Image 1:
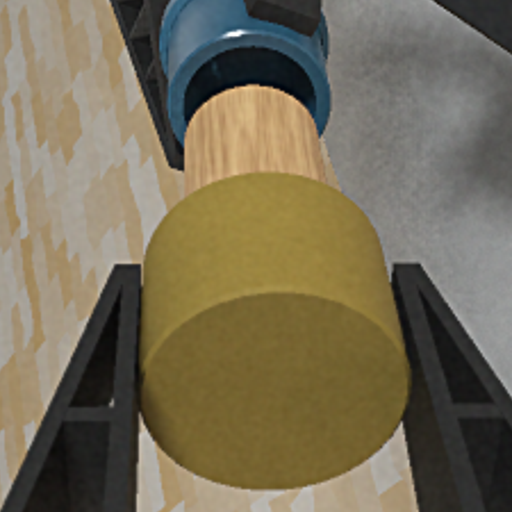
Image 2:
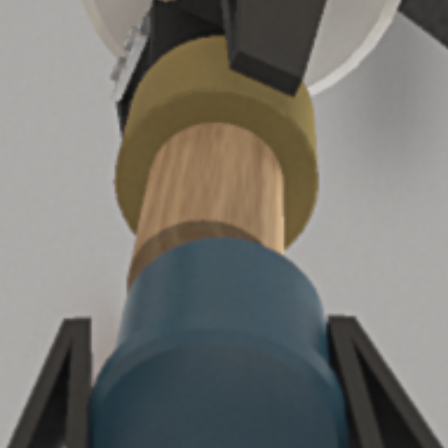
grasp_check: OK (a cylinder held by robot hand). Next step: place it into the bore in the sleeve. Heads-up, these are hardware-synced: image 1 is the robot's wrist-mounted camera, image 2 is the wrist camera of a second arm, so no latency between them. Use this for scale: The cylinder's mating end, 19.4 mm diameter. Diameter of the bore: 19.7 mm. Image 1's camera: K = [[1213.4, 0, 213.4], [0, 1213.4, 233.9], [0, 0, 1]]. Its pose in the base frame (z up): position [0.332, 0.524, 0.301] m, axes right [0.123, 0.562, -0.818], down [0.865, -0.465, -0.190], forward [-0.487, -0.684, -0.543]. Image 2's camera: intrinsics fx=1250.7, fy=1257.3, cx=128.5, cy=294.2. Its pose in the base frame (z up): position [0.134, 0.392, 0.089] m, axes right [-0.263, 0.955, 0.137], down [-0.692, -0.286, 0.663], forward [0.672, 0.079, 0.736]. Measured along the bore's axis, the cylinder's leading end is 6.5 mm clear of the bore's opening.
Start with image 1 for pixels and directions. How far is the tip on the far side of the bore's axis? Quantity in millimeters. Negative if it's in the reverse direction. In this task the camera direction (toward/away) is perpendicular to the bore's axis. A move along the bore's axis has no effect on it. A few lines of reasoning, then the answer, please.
Image 1: tip at (251, 145), bore at (249, 106)
Image 2: tip at (204, 290), bore at (223, 326)
Let g be the gap along the axis, d the offset away from image 1's camera, and s the offset to the right in image 1
s ≈ -0.2 mm
In image 1 it looks 5.6 mm out along the axis: 0.48 g + 0.88 d = 5.6
In image 2 it looks -2.6 mm across the axis (right is positive): -0.89 d + 0.46 s = -2.6
Solving: g = 6.5 mm, d = 2.8 mm
=> 2.8
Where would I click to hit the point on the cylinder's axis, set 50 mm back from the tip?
(272, 375)
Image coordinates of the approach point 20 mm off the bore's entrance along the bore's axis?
(256, 178)
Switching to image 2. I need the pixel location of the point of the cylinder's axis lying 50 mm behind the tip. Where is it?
(221, 134)
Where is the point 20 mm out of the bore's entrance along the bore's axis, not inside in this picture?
(228, 248)
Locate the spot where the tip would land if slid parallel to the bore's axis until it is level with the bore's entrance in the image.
(201, 317)
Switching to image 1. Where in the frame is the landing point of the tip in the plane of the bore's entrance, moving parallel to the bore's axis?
(249, 123)
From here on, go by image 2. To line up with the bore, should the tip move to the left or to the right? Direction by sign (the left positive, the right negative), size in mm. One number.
-2.6
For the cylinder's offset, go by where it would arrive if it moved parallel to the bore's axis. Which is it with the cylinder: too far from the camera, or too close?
Too close to the camera, 1.0 mm.
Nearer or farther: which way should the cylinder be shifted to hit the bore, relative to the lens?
Farther
